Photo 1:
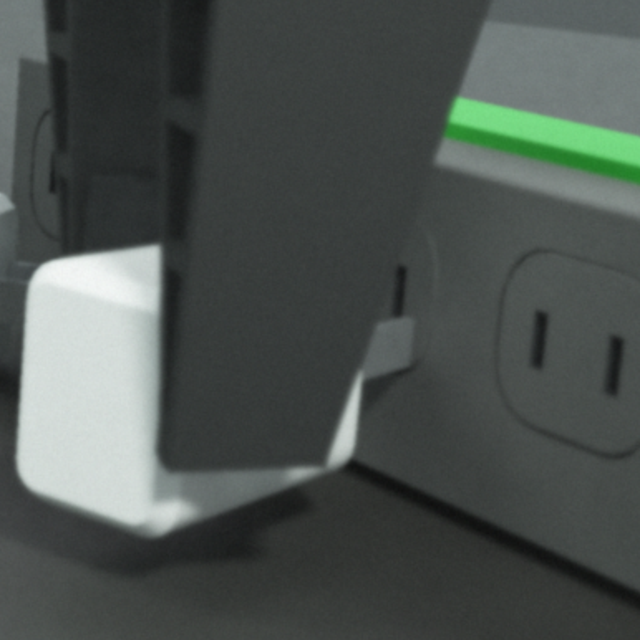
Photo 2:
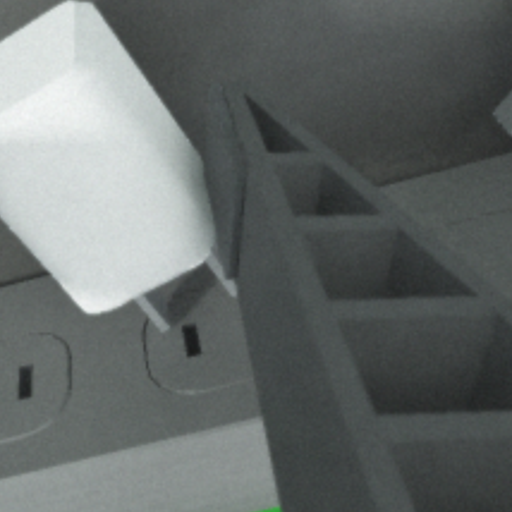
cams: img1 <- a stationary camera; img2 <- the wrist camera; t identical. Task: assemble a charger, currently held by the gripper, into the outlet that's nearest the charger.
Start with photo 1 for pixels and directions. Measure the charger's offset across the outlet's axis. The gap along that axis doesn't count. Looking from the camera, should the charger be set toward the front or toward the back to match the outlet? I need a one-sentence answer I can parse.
It should be set toward the back.

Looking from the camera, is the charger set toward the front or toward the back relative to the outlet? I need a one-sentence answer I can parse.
It is set toward the front.

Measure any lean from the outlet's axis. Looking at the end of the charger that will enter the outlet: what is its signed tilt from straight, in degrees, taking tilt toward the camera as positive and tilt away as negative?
-16°

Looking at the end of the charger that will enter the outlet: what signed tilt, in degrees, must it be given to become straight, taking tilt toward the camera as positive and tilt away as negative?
16°

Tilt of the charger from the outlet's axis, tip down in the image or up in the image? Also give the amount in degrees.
5° up

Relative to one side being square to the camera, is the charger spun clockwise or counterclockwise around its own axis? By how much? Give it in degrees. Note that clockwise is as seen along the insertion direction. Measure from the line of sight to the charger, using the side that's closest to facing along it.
25° clockwise
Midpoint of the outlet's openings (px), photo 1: [369, 281]
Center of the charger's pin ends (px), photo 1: [368, 330]
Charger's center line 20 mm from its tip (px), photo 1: [270, 355]
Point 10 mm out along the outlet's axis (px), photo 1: [306, 285]
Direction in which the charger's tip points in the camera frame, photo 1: [0.42, -0.12, 0.90]
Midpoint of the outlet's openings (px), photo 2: [231, 329]
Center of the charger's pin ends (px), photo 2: [200, 300]
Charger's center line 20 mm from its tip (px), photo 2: [132, 215]
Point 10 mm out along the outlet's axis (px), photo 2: [217, 282]
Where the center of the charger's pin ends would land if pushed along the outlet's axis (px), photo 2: [203, 310]
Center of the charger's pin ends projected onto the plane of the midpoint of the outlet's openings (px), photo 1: [381, 329]
